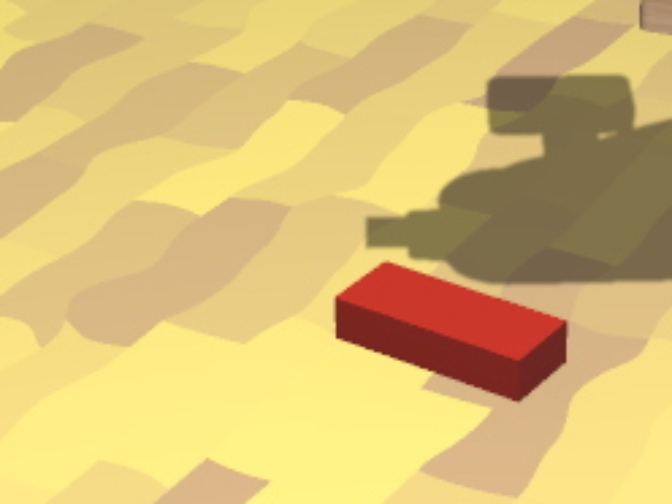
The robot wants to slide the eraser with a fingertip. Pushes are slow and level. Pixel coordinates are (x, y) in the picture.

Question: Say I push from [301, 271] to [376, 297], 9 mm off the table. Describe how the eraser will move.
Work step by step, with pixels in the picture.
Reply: In the picture, it goes mostly right.
The center of mass is at [449, 329]. Projected to the push's height, it's at [449, 322].
The push's line passes through the center of mass.
Pushing right, through the center of mass, slides it with almost no turn.
Answer: It slides along with almost no turn.
